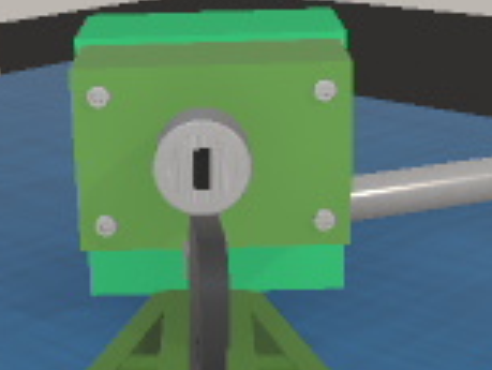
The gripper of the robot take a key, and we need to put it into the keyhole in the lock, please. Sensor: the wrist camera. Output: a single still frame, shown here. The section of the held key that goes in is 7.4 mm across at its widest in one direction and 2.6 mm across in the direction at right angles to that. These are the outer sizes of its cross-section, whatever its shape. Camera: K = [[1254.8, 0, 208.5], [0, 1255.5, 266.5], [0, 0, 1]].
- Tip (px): (192, 249)
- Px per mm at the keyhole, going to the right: 5.2
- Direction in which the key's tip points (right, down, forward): [-0.07, -0.28, 0.96]
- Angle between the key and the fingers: 5 degrees
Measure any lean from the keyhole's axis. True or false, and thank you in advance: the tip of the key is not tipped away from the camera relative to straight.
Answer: False
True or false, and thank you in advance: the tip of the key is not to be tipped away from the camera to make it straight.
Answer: True
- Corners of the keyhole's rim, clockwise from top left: (192, 148), (210, 148), (211, 189), (193, 190)
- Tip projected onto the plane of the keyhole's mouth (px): (194, 180)
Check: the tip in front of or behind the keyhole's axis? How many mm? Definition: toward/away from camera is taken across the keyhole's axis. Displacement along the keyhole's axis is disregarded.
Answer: Behind, 2.3 mm
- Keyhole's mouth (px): (201, 169)
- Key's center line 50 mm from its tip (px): (214, 359)
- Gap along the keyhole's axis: 40.7 mm
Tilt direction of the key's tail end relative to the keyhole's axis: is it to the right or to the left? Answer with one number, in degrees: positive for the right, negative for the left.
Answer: 4
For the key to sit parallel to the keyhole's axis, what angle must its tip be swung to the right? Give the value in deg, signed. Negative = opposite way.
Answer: 4
